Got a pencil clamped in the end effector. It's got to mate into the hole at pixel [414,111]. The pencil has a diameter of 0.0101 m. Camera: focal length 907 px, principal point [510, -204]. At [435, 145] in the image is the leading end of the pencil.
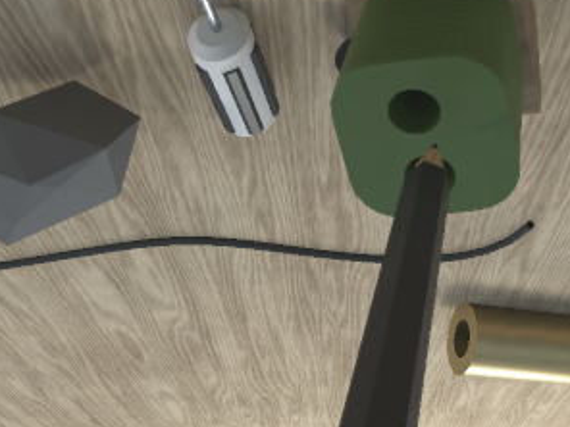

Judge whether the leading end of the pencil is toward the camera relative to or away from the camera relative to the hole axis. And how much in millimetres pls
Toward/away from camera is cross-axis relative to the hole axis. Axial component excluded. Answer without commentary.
Away, 4.7 mm
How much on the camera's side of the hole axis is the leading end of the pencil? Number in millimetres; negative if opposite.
-4.7
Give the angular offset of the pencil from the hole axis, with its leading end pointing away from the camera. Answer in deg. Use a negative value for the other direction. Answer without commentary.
19.5
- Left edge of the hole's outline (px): [387, 107]
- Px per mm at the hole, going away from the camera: 3.5
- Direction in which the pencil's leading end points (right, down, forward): [-0.01, 0.01, 1.00]
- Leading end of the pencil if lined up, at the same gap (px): [411, 124]
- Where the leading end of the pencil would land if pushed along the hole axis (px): [437, 132]
